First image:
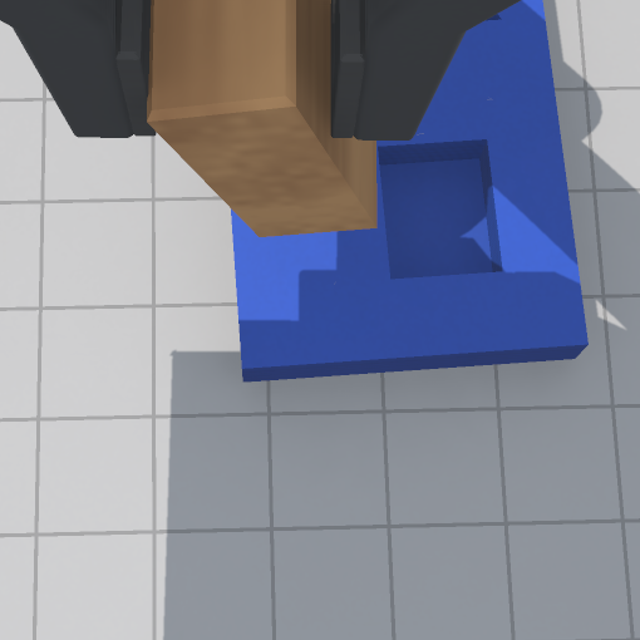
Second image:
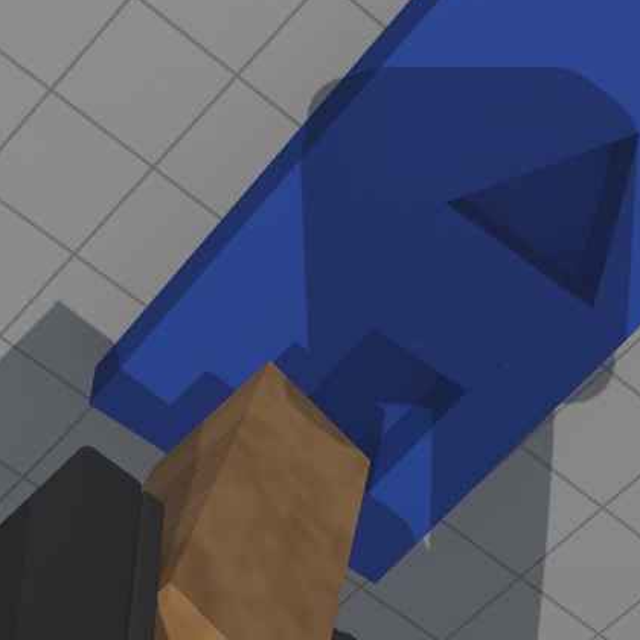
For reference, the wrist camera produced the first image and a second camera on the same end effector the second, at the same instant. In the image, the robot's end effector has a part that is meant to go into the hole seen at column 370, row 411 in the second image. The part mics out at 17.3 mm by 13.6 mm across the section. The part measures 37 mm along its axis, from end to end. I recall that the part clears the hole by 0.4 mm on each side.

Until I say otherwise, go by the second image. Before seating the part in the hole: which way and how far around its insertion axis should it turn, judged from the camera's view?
counterclockwise 5°

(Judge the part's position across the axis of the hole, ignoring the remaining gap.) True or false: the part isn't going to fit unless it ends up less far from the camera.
False

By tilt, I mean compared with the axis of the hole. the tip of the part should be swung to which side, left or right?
left

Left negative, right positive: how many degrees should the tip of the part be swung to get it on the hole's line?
-12°

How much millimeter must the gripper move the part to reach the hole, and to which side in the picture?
12.3 mm to the right

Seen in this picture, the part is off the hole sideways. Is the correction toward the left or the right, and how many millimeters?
Toward the right, 12.3 mm

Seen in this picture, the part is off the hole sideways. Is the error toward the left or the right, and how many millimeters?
Toward the left, 12.3 mm

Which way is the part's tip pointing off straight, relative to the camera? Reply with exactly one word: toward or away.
away

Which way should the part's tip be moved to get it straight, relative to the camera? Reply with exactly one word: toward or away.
toward

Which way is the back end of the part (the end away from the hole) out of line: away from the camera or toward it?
Toward it
